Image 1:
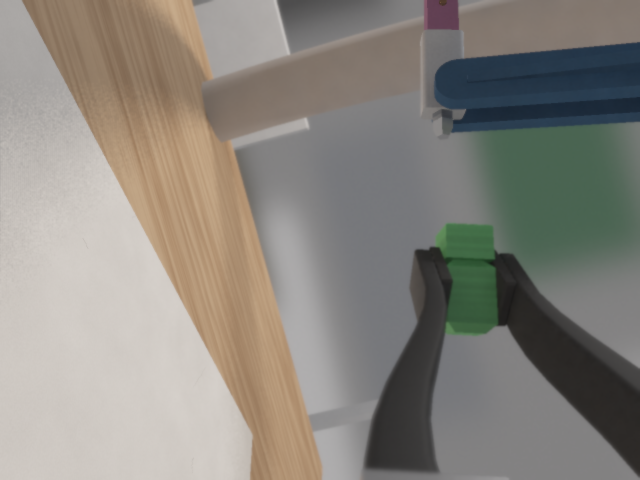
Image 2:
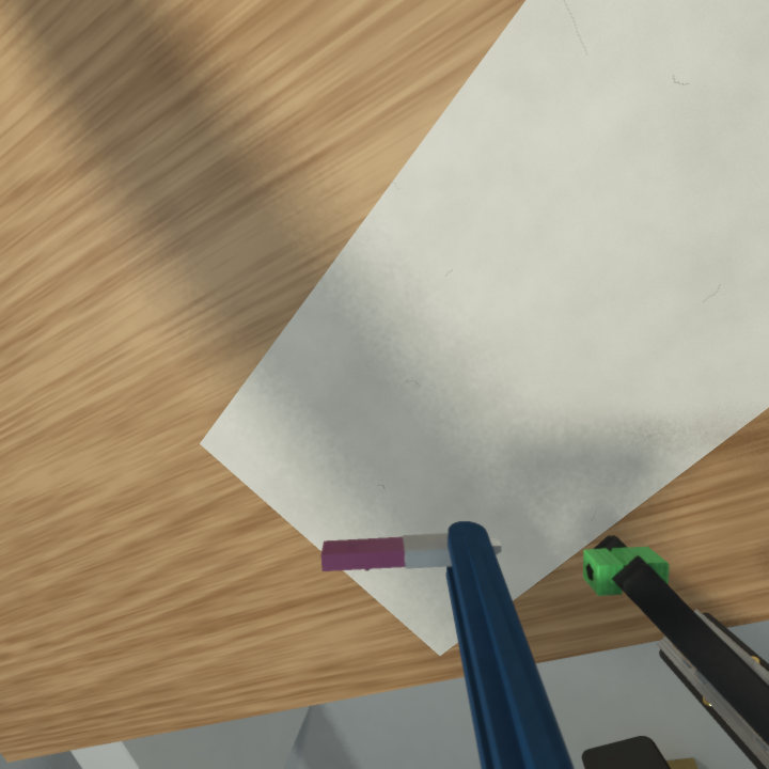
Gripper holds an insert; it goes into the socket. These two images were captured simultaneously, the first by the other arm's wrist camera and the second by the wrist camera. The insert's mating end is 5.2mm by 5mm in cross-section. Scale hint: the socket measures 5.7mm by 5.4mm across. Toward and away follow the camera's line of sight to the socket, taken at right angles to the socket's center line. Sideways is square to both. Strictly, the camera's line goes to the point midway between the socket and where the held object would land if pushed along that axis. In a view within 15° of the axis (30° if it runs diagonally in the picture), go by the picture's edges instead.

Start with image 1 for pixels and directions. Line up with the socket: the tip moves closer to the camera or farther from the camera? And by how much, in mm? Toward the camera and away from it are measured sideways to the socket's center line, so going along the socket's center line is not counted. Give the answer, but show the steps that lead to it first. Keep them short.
Image 1: tip at (443, 137), socket at (462, 229)
Image 2: tip at (500, 546), socket at (589, 572)
Let g be the gap along the axis, d the offset away from image 1's camera, and s the offset to the right in image 1
s ≈ -4.1 mm
In image 1 it looks 25.1 mm out along the axis: 0.96 g - 0.29 d - 0.01 s = 25.1
In image 2 it looks -9.0 mm across the axis (down is positive): -0.7 d + 0.71 s = -9.0
Solving: g = 28.7 mm, d = 8.7 mm
So: closer, 8.7 mm

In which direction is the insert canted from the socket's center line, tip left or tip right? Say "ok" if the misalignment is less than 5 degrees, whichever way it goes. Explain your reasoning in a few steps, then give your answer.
Tip at (443, 137)
30 mm back along its center line: (441, 41)
If it were straight, that would be at (441, 42)
The difference has a component of 0.0 px right
At about 3.64 px/mm, that's 0.0 / 3.64 = 0.0 mm
Its back end leans asin(0.0 / 30) = 0° that way
So: ok
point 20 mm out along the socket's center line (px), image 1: (460, 151)
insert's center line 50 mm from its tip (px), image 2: (346, 554)
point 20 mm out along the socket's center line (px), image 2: (529, 575)
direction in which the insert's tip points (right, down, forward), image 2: [1.00, -0.04, 0.02]
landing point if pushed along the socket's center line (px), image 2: (588, 542)
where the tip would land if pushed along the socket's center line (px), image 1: (445, 240)
